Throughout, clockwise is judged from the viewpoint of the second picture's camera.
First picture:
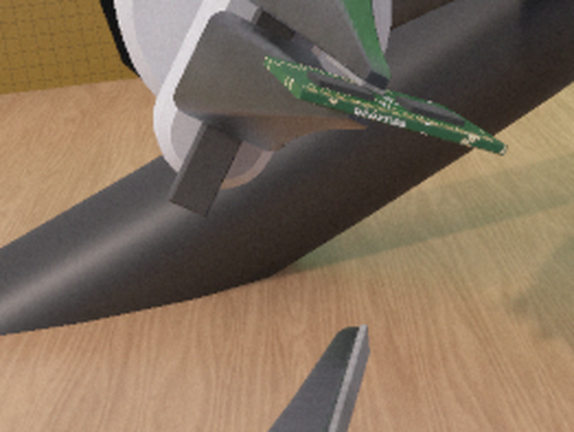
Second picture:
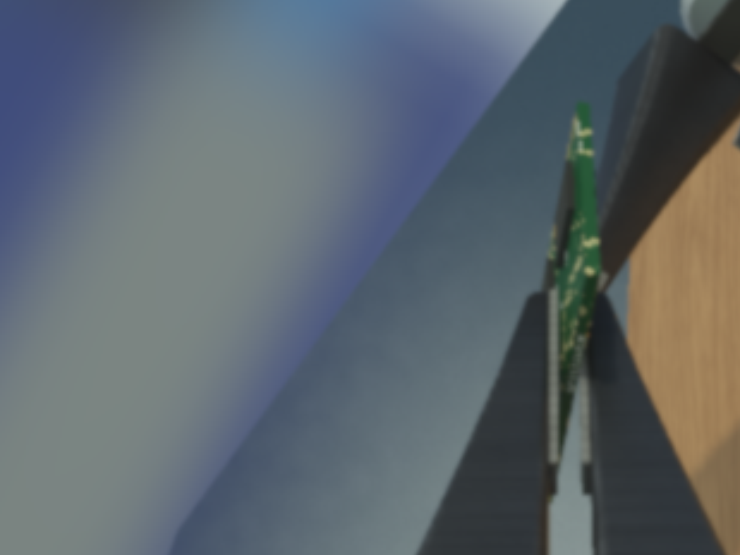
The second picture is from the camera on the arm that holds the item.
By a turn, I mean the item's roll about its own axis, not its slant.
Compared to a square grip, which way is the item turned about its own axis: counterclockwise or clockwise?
clockwise

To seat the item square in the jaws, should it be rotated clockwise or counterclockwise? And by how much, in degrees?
counterclockwise, 10.3°
